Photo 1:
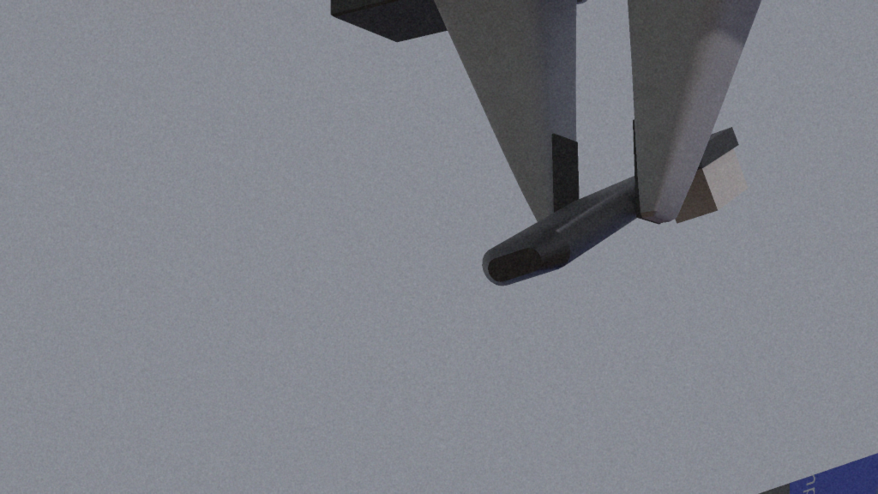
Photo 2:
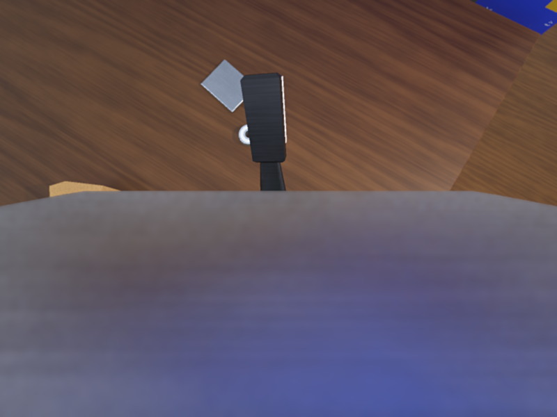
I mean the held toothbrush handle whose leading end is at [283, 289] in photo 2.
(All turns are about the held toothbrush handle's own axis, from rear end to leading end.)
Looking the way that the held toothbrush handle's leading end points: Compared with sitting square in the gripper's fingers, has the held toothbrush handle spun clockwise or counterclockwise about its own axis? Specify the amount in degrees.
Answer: Clockwise, 9 degrees

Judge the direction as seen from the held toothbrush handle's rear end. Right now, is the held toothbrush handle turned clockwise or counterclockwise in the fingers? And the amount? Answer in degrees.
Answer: Clockwise, 9 degrees

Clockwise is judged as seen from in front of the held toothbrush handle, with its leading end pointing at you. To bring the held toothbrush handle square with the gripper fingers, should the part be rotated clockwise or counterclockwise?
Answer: Clockwise

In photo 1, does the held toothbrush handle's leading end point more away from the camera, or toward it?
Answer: Toward

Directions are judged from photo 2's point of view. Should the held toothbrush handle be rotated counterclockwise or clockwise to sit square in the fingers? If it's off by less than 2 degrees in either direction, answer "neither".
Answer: Counterclockwise
